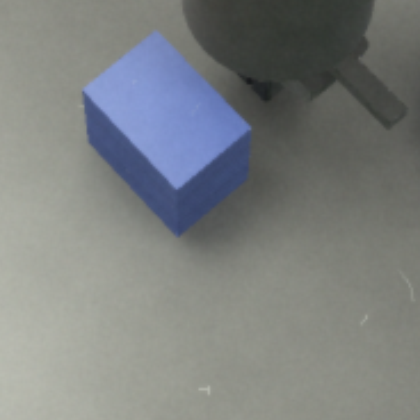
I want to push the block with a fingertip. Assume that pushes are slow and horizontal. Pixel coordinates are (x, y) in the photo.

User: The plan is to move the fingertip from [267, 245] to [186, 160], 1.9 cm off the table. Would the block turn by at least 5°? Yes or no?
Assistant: No
